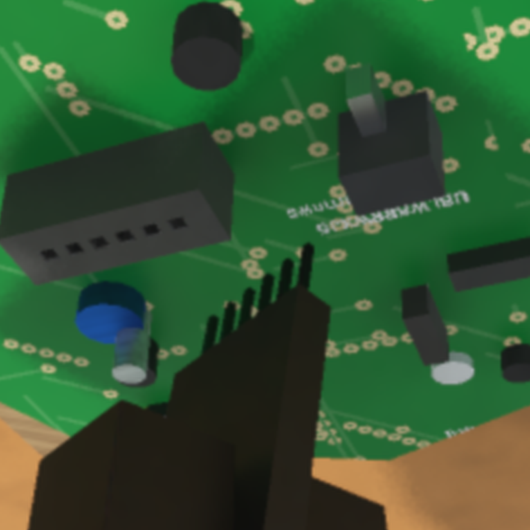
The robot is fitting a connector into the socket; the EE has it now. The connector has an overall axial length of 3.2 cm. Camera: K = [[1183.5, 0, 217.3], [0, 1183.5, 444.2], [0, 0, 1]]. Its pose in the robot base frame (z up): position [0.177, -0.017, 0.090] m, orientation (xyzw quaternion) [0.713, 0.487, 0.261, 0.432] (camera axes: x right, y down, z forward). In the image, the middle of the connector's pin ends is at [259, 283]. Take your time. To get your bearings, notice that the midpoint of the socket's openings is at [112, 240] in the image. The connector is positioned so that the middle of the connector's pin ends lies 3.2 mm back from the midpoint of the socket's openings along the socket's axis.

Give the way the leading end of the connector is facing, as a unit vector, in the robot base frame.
[0.16, 0.03, -0.99]

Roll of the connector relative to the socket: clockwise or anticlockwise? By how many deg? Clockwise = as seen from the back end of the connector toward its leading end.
29 deg anticlockwise

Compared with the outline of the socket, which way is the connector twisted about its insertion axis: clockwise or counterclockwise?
It's twisted counterclockwise.

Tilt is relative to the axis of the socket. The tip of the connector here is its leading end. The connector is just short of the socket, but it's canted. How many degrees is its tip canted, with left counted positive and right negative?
-6°

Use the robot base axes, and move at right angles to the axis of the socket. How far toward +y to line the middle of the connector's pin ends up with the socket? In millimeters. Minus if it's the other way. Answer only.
-11.5

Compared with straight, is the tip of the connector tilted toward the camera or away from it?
The tip is tilted 7° away from the camera.

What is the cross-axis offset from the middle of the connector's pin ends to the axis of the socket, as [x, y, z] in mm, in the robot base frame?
[-6.2, -11.5, 0.0]

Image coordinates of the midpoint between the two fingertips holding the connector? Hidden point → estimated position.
[217, 484]

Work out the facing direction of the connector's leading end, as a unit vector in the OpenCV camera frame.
[0.14, -0.79, 0.60]

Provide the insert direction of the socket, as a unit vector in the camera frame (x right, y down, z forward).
[0.05, -0.87, 0.49]

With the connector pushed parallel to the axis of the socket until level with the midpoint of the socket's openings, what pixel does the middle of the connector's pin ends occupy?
[260, 255]

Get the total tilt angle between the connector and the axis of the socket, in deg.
9
